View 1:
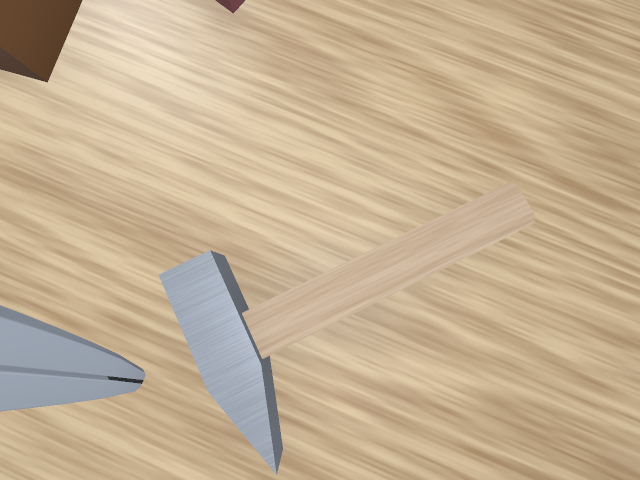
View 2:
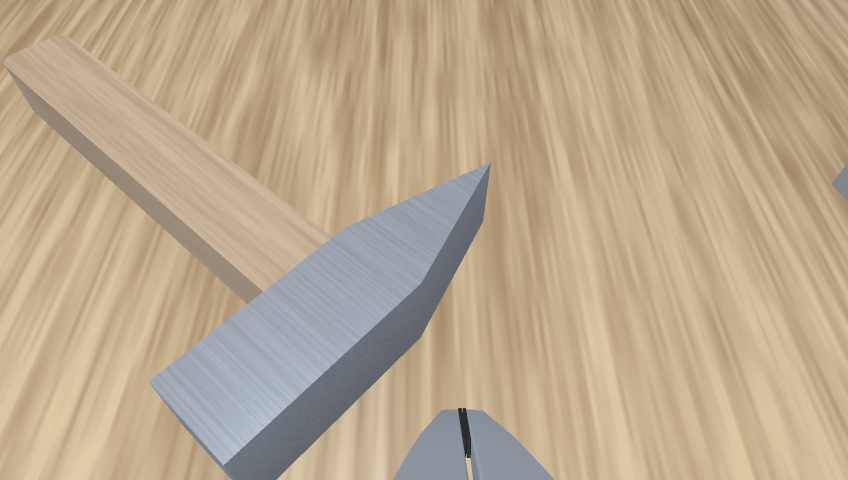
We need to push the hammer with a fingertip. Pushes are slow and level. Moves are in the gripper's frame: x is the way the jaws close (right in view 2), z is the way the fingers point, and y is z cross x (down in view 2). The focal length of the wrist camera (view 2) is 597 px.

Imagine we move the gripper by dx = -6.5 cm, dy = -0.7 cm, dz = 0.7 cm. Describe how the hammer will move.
It slides, and turns clockwise by about 25° (seen from above).

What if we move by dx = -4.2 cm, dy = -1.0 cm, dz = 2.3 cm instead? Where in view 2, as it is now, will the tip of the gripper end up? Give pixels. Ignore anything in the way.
[310, 344]

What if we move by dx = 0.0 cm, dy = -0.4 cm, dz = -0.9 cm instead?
[466, 415]

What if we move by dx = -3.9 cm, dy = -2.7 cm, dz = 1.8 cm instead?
[315, 291]
